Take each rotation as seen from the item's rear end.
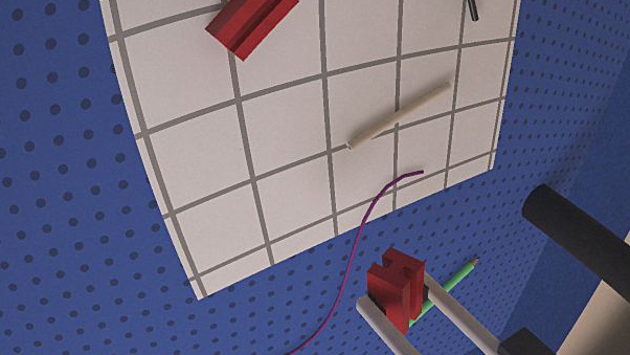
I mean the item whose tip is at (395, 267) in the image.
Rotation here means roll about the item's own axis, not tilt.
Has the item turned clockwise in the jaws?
Yes
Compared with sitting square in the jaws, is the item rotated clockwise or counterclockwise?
Clockwise
